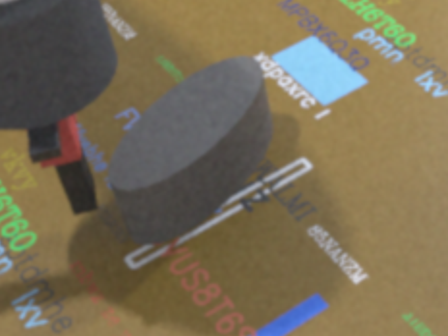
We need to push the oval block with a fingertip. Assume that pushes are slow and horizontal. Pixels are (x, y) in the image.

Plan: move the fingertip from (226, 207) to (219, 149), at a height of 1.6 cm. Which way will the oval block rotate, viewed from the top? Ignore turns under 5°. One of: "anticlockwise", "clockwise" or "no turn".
anticlockwise
